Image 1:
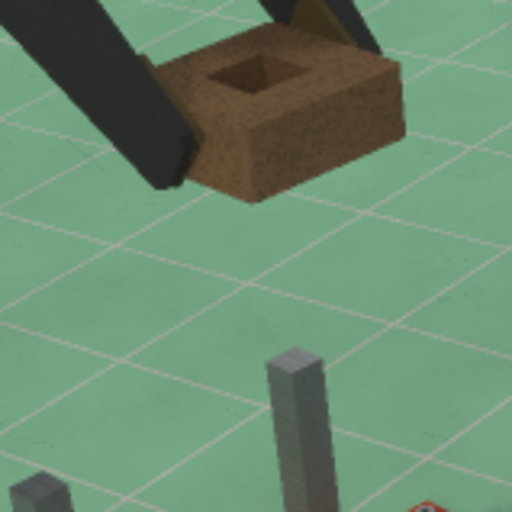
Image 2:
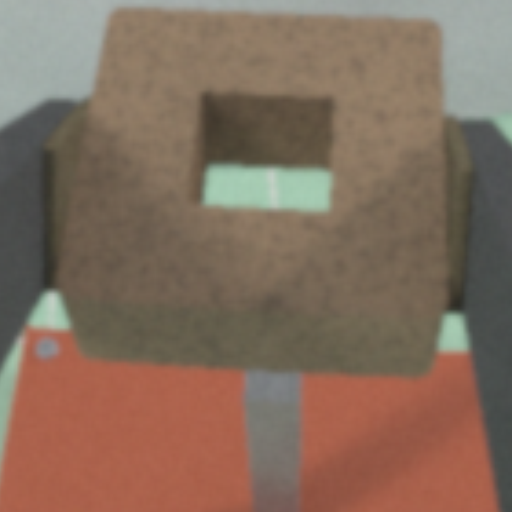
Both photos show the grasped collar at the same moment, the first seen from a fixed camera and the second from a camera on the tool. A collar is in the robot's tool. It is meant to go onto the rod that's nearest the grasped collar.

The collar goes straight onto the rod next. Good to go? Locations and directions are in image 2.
Yes. It's lined up and straight, so slide it straight on.
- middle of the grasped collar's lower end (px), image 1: [266, 145]
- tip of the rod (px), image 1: [293, 359]
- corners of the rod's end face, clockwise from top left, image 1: [265, 361], [296, 346], [322, 358], [291, 373]
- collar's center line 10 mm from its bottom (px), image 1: [259, 92]
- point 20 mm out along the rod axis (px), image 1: [282, 262]
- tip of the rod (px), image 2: [273, 375]
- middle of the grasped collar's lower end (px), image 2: [265, 220]
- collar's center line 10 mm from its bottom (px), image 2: [263, 169]
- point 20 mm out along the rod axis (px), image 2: [271, 308]
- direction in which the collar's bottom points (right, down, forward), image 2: [0.01, 0.69, 0.72]
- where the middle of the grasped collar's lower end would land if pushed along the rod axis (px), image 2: [270, 381]
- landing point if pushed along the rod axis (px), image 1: [291, 357]

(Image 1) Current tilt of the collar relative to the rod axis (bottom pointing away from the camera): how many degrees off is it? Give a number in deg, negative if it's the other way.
0
